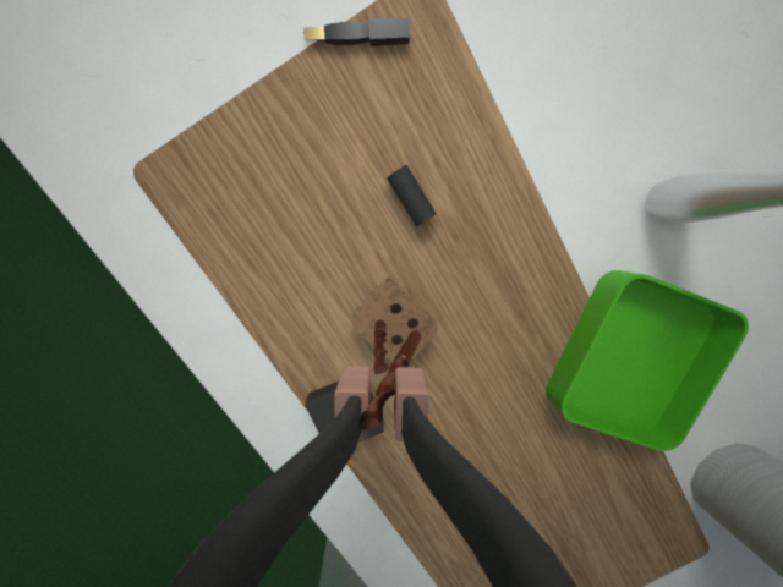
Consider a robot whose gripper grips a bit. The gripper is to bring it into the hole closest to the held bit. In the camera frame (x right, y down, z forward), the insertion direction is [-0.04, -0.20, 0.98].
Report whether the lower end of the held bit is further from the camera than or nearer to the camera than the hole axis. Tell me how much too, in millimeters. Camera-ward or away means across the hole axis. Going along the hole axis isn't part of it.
Nearer, 1 mm
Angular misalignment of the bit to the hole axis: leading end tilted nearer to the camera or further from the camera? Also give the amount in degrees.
Further, 6°
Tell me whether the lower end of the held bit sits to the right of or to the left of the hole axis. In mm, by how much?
Left, 1 mm
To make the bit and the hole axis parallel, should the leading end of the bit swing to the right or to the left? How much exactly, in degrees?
Left, 15°
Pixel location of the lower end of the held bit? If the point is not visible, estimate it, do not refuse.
(415, 335)
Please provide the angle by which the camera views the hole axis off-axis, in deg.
18°
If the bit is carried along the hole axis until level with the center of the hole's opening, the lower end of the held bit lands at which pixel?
(411, 323)
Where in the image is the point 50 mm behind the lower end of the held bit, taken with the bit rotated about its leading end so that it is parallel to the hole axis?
(429, 375)
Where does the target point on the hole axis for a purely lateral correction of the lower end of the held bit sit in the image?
(417, 336)
